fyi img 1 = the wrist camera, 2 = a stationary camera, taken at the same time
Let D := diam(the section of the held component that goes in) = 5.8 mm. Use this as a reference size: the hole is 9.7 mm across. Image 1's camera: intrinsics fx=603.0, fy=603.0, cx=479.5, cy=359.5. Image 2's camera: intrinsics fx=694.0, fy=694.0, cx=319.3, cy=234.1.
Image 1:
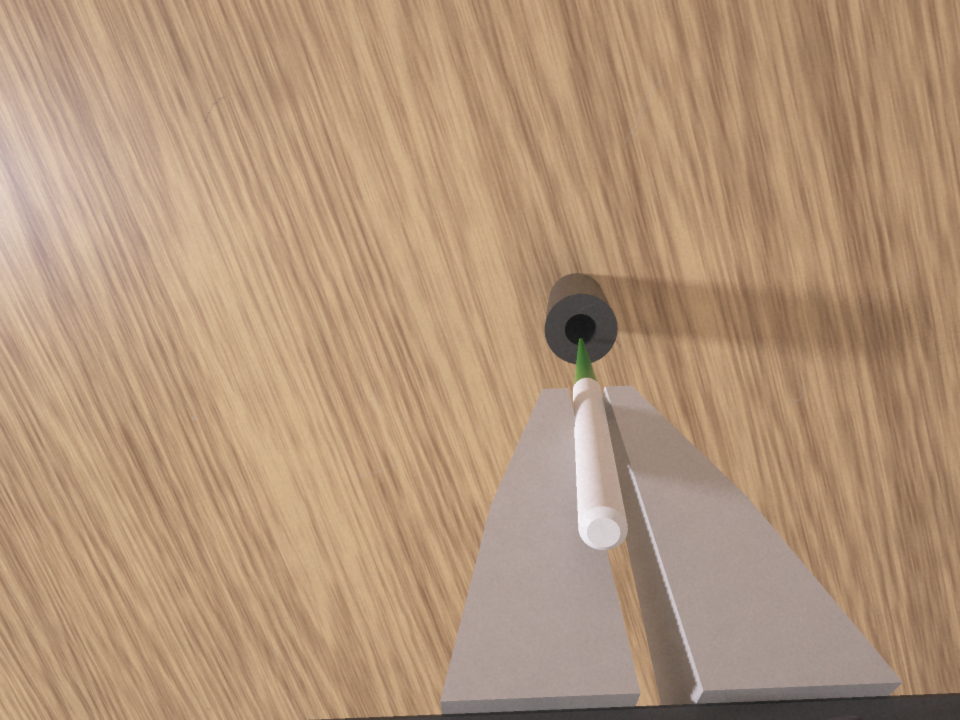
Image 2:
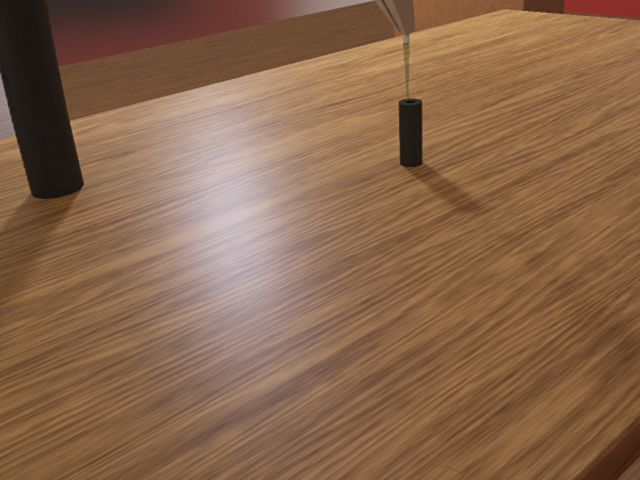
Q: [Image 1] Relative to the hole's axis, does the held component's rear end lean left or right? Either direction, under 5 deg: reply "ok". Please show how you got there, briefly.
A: Leading end at (580, 340)
50 mm back along its center line: (586, 387)
If it were straight, that would be at (587, 386)
The difference has a component of 1.1 px left
At about 4.54 px/mm, that's 1.1 / 4.54 = 0.2 mm
Its rear end leans asin(0.2 / 50) = 0° that way
Answer: ok

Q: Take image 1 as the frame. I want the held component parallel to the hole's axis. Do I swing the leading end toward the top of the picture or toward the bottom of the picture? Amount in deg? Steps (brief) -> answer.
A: Leading end at (580, 340)
50 mm back along its center line: (586, 387)
If it were straight, that would be at (587, 386)
The difference has a component of 1.1 px toward the bottom of the picture
At about 4.3 px/mm, that's 1.1 / 4.3 = 0.3 mm
Its rear end leans asin(0.3 / 50) = 0° that way
Answer: 0 deg

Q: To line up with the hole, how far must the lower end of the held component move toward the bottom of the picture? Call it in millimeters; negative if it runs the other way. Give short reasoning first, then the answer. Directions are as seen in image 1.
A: Leading end at (580, 340), hole at (580, 329)
Gap along the axis ≈ 2.2 mm
Pushed straight in, it lands at (580, 338)
Its miss has a component of 9.0 px toward the bottom of the picture
Scale that way ≈ 3.21 px/mm
Offset = 9.0 / 3.21 = 2.8 mm
Answer: -2.8
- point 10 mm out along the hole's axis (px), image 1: (581, 336)
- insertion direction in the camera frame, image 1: [0.13, -0.24, 0.96]
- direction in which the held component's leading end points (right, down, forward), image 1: [0.14, -0.24, 0.96]
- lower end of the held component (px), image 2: (407, 100)
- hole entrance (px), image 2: (410, 101)
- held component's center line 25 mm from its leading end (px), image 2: (407, 73)
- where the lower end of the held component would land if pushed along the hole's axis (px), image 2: (407, 102)
